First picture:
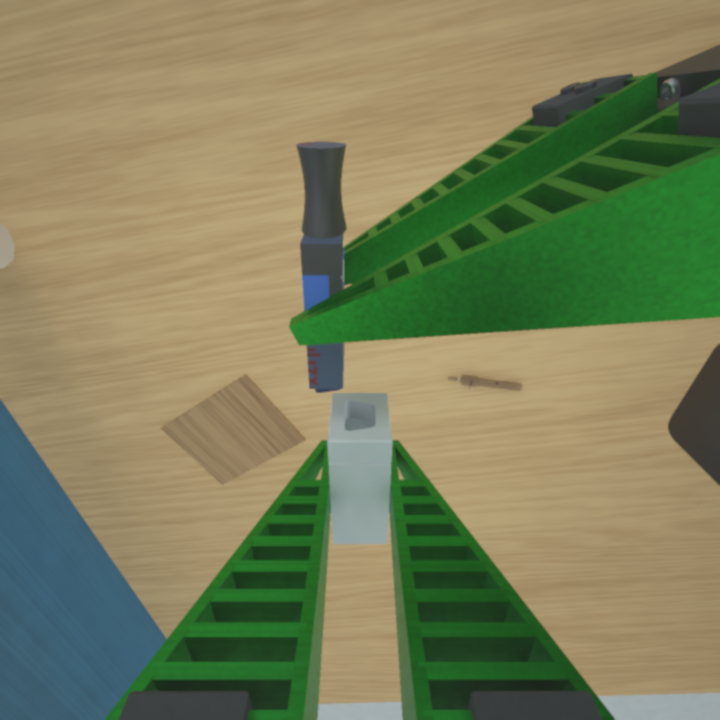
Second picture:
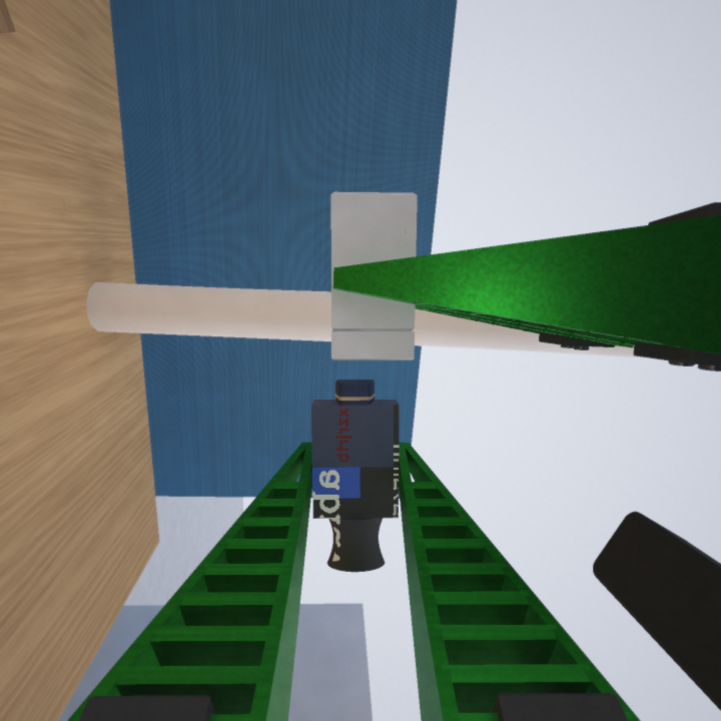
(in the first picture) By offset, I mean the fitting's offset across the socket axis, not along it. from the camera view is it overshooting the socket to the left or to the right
to the left
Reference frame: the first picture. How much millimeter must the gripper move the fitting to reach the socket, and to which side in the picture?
7.9 mm to the right
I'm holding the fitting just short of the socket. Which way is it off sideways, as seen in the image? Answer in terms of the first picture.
Left.
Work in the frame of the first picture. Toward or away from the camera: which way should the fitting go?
Toward the camera
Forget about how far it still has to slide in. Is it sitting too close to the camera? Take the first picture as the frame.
No
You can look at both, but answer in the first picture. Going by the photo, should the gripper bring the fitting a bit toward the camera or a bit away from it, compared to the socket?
A bit toward the camera, 4.6 mm.
